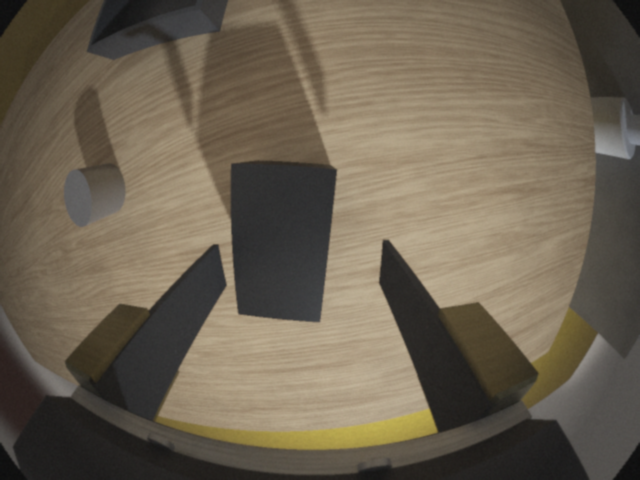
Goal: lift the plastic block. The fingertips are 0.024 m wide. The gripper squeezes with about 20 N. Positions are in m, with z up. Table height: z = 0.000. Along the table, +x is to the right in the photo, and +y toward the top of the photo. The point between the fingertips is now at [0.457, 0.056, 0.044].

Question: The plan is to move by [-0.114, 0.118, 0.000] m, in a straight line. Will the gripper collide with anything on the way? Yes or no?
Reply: Yes
